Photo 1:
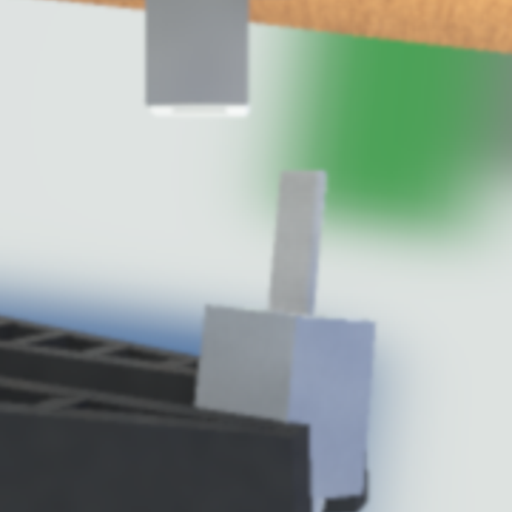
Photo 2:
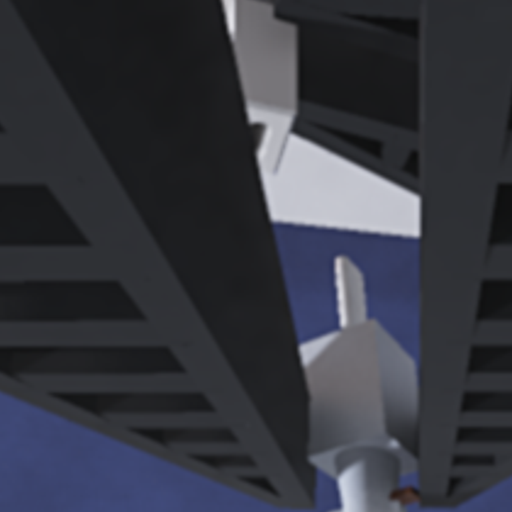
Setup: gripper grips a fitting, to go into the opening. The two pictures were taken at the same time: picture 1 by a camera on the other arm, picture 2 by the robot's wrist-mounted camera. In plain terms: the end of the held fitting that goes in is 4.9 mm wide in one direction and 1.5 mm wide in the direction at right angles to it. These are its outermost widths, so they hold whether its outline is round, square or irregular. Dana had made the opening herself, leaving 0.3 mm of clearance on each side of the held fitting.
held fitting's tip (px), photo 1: (303, 171)
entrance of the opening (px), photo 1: (198, 111)
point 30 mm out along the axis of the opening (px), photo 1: (196, 424)
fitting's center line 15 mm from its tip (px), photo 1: (287, 349)
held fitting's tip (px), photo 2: (349, 267)
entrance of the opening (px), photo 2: (255, 140)
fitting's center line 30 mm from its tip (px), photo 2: (371, 497)
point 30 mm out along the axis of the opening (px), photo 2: (255, 401)
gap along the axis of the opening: 7 mm
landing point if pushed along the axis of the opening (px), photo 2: (347, 217)
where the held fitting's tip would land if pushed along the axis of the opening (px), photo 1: (302, 92)
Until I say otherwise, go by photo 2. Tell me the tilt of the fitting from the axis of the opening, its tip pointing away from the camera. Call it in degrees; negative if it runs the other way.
5
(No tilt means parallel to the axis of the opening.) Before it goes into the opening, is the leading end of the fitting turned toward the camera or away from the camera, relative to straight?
away
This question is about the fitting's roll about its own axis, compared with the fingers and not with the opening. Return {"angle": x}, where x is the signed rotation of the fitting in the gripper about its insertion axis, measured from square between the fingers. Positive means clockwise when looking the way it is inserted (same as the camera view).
{"angle": -25}
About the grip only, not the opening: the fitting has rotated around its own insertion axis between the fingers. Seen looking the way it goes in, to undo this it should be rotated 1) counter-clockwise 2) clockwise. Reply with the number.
2
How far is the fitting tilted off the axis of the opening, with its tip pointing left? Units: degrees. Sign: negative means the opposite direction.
3
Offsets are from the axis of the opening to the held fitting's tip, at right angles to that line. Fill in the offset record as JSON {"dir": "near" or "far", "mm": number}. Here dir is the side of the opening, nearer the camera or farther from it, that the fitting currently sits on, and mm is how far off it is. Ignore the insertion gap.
{"dir": "far", "mm": 13}
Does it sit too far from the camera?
Yes.
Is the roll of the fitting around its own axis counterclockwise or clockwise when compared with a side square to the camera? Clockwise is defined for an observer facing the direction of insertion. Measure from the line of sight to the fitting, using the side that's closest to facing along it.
counterclockwise
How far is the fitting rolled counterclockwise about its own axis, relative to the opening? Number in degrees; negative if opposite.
45
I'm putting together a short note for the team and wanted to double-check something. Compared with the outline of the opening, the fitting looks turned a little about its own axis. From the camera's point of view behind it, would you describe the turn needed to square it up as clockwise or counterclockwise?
Clockwise
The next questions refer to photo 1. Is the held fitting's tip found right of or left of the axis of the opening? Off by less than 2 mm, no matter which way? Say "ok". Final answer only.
right
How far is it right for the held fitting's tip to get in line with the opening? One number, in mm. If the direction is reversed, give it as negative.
-10
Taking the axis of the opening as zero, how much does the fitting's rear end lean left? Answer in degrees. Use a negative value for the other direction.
6
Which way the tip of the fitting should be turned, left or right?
It should be turned to the left.
